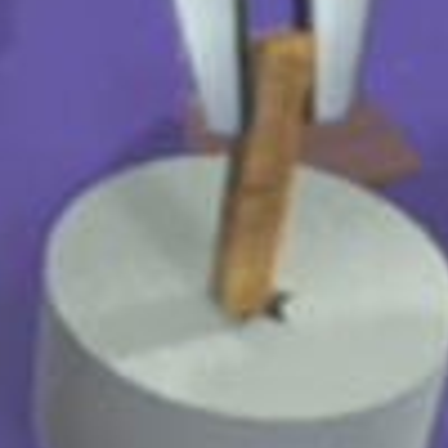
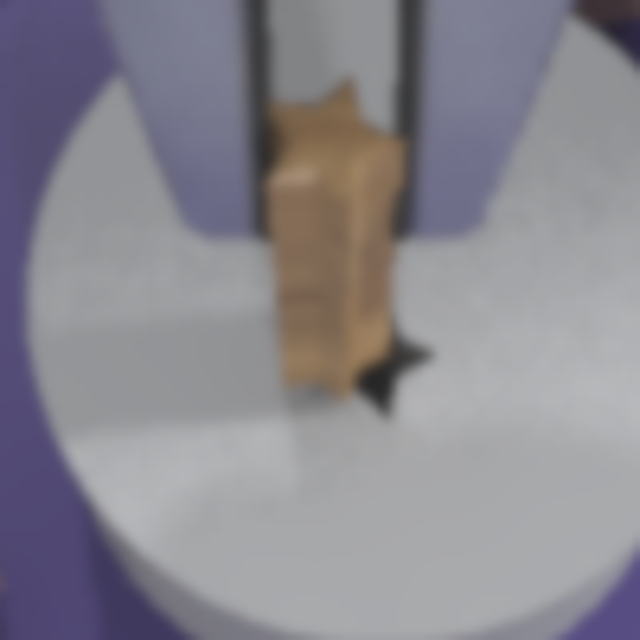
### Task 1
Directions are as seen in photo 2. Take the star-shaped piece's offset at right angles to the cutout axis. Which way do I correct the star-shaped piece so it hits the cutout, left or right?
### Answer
right
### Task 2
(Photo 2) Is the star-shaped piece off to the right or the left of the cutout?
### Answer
It's off to the left.
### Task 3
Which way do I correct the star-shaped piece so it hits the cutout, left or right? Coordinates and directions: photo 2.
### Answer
right
